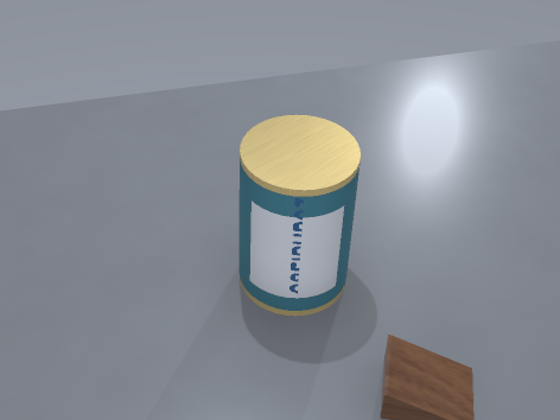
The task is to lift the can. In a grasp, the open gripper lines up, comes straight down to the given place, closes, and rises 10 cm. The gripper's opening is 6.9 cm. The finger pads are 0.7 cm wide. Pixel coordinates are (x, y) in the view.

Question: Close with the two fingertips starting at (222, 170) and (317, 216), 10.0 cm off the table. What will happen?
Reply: It slips out as the fingers close.
